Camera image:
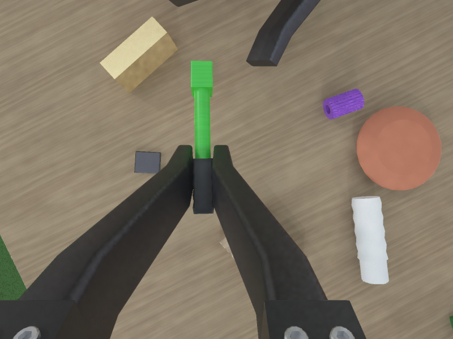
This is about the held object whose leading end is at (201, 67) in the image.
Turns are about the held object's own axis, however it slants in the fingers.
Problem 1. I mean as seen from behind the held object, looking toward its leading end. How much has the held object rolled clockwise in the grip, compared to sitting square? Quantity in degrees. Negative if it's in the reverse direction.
4

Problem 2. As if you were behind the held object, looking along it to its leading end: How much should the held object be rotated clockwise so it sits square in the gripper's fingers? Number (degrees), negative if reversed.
-4
